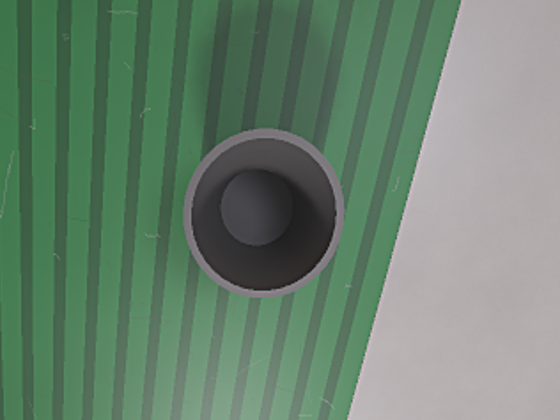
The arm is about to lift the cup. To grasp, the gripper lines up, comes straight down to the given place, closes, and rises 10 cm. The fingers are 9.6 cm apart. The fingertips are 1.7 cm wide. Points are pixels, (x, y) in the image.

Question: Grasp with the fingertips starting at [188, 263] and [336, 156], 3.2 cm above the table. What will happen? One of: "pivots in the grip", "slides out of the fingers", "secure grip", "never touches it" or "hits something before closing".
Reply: secure grip
